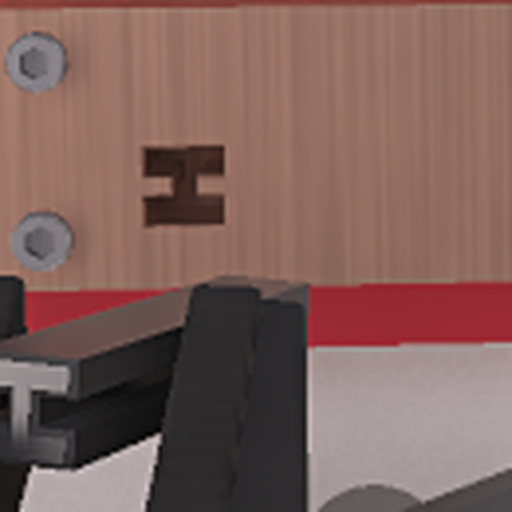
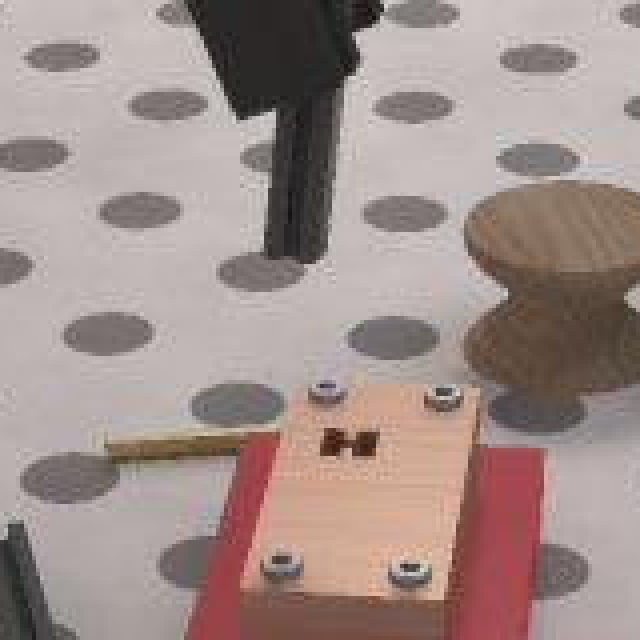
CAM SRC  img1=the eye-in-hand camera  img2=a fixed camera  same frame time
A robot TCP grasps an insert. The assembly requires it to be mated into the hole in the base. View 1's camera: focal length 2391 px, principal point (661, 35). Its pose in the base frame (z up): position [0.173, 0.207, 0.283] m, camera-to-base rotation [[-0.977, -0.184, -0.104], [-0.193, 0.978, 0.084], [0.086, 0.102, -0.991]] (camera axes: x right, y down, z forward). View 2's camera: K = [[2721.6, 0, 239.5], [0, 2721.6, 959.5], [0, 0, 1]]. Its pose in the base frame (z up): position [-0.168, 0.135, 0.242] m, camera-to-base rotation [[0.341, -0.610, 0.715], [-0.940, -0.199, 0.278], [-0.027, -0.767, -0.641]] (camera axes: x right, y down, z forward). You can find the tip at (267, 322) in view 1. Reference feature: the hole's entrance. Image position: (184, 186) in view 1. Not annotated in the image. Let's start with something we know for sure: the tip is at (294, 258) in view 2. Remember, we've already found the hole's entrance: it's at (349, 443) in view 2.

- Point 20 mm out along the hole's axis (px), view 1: (161, 220)
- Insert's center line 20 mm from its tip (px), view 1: (177, 354)
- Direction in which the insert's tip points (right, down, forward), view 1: [0.21, -0.02, 0.98]
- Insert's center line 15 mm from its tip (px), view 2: (305, 152)
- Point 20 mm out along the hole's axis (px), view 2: (349, 326)
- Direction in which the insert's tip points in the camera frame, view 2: [-0.10, 0.91, 0.40]
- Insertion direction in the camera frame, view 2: [0.03, 0.77, 0.64]
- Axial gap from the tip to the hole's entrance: 36.3 mm
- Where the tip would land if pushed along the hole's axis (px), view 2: (297, 477)
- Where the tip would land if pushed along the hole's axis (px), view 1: (294, 246)
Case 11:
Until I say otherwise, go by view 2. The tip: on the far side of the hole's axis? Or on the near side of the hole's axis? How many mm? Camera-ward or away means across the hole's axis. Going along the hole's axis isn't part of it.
Near side, 10.4 mm
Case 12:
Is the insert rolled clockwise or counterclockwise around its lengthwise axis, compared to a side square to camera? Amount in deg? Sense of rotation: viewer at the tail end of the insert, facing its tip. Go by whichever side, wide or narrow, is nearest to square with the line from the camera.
Unclear from this view: somewhere between 20° clockwise and 14° counterclockwise. A closer look or another angle would help.
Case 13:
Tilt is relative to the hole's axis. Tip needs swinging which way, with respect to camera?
Away from the camera.
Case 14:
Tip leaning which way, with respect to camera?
Toward the camera.
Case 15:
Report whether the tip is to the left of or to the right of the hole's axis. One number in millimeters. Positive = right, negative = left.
-8.1
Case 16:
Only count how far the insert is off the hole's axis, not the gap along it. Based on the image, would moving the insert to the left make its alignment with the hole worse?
Yes
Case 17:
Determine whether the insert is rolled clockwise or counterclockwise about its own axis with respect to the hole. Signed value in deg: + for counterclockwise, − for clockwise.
-4
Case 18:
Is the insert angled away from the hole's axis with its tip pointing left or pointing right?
Left
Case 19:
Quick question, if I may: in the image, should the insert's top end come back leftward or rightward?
It should come back 7° leftward.
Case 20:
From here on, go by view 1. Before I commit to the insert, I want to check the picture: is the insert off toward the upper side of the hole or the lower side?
It's off toward the lower side in the picture.
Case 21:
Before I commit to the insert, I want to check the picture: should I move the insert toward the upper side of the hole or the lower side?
Move it toward the upper side in the picture.
